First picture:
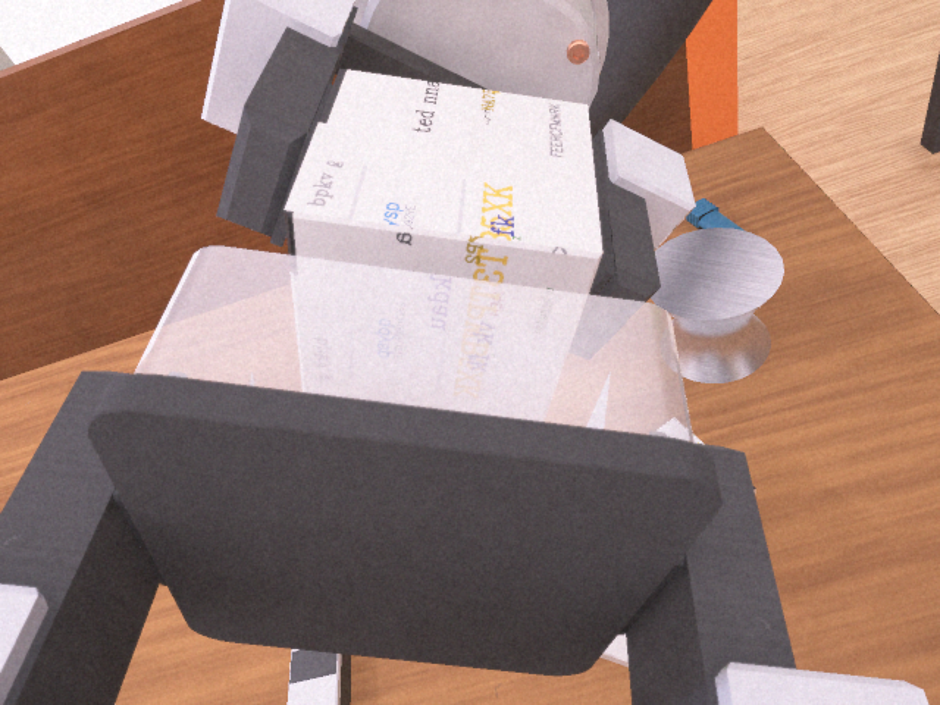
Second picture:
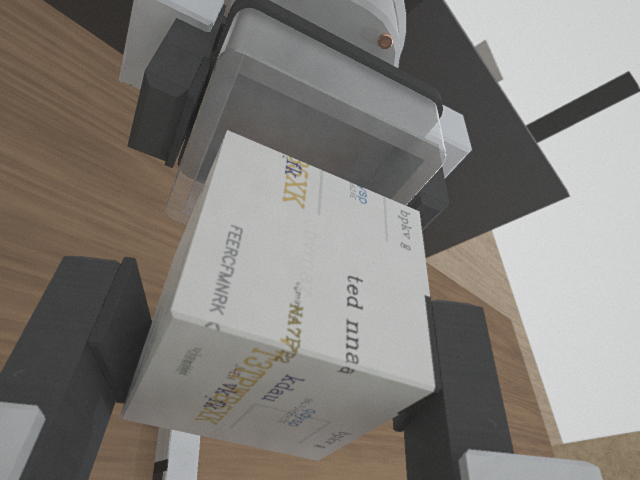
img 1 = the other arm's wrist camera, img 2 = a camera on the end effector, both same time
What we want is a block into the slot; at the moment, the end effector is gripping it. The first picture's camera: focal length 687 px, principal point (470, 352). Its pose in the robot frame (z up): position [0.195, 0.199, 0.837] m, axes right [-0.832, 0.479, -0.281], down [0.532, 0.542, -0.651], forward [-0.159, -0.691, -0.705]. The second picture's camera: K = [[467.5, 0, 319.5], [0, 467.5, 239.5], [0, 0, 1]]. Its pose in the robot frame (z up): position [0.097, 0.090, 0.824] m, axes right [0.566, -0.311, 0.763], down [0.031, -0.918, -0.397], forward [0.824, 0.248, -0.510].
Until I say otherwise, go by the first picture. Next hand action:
It's lined up and straight, so guide it straight in.

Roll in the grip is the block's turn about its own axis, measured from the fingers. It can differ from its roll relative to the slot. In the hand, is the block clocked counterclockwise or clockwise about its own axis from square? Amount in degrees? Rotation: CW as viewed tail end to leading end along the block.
clockwise, 19.0°
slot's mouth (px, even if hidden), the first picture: (421, 417)
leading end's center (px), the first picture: (432, 341)
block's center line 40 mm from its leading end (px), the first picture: (452, 191)
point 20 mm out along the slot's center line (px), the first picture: (434, 317)
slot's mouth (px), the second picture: (294, 188)
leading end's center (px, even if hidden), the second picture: (287, 234)
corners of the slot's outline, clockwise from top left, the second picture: (238, 72), (425, 160), (333, 266), (182, 212)
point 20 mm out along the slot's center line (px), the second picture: (286, 248)
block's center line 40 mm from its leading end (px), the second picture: (264, 402)
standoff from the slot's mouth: 15 mm
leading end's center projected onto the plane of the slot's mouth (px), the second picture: (293, 190)
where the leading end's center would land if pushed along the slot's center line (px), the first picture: (421, 420)
